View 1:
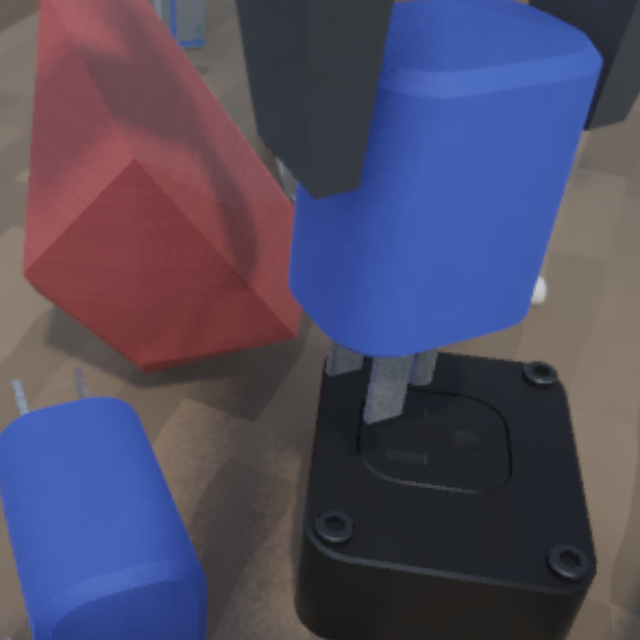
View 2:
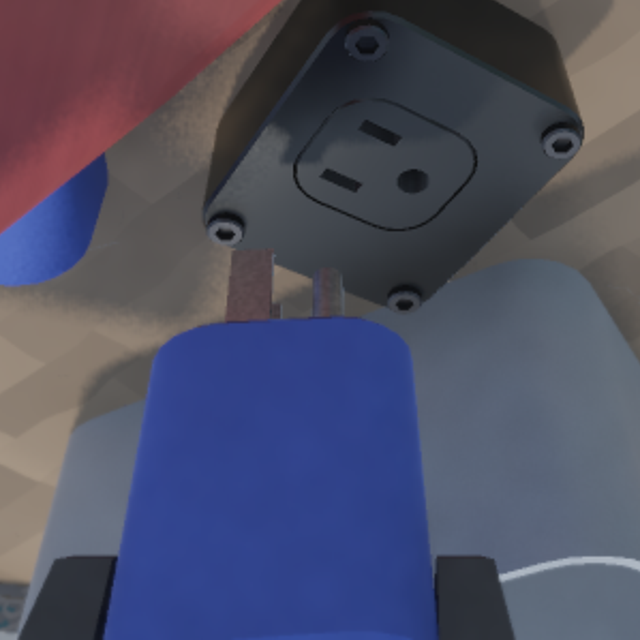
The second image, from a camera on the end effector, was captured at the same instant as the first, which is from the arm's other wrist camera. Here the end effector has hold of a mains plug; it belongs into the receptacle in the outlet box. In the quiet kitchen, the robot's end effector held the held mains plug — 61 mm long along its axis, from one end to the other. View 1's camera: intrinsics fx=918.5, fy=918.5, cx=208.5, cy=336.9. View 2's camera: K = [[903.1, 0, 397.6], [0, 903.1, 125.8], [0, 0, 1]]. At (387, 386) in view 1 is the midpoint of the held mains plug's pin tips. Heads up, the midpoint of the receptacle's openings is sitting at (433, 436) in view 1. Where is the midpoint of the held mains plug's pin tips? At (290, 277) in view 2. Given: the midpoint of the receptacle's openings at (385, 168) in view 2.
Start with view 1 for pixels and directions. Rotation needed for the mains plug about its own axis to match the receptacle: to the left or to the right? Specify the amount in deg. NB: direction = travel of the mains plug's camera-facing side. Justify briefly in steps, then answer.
Across its tip, its midline runs from (346, 398) to (428, 375)
Matched to the receptacle, that would run from (339, 380) to (436, 393)
So it's rolled about 33° to the right
Answer: 33° left
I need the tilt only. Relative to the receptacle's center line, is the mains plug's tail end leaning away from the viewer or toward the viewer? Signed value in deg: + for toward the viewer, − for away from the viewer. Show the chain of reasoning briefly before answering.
If it were straight, the mains plug would be seen about 49° from end-on
It's seen about 50° from end-on
Its tail end leans 50 - 49 = 1° away from the viewer, so its tip points toward the viewer
Answer: -1
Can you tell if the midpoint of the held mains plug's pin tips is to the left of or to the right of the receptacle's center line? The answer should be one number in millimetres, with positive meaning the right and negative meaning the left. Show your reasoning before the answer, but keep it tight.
Tip at (387, 386), receptacle at (433, 436)
Gap along the axis ≈ 21.2 mm
Pushed straight in, it lands at (372, 471)
Its miss has a component of 52.8 px to the left
Scale that way ≈ 5.42 px/mm
Offset = 52.8 / 5.42 = 9.7 mm
Answer: -9.7
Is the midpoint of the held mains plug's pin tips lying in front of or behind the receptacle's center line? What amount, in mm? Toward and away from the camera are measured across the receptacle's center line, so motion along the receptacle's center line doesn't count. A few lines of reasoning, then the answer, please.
View 1: tip at (387, 386), receptacle at (433, 436)
View 2: tip at (290, 277), receptacle at (385, 168)
Let g be the gap along the axis, d the offset away from view 1's camera, and s the offset to the right in view 1
s ≈ -9.7 mm
In view 1 it looks 6.4 mm out along the axis: 0.73 g + 0.69 d + 0.03 s = 6.4
In view 2 it looks 16.4 mm out along the axis: 0.67 g - 0.55 d + 0.5 s = 16.4
Solving: g = 21.2 mm, d = -12.8 mm
Answer: 12.8 mm in front
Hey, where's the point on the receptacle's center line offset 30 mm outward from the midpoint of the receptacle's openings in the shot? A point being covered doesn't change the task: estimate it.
(462, 314)
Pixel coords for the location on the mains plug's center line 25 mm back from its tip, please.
(412, 264)
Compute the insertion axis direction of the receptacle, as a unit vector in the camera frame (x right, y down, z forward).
[-0.01, 0.77, 0.63]
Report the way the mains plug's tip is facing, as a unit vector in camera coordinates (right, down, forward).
[-0.03, 0.79, 0.61]
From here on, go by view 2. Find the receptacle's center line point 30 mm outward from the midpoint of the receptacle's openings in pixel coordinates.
(391, 304)
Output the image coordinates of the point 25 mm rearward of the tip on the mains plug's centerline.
(285, 415)
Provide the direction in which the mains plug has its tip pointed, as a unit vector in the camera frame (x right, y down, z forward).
[-0.06, -0.62, 0.78]
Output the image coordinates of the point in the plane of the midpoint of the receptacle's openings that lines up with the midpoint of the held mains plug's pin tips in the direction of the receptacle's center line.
(296, 185)
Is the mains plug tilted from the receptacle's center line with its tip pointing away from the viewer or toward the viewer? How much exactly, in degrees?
1° away
